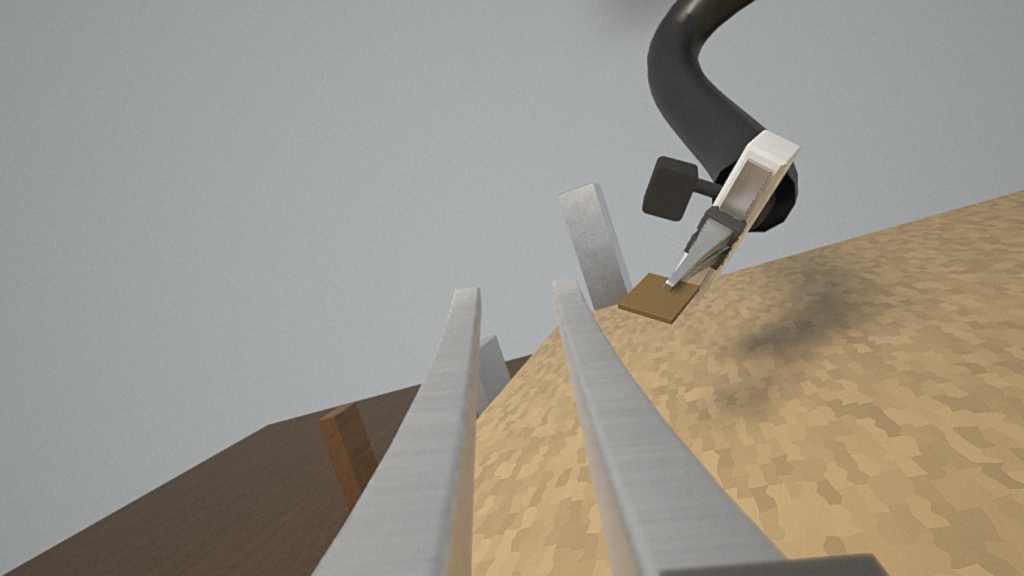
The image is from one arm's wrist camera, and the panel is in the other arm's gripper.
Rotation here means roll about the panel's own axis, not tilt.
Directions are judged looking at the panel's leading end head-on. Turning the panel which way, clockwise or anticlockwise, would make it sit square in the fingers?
clockwise
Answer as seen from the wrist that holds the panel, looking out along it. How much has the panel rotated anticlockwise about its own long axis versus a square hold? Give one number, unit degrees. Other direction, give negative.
-20
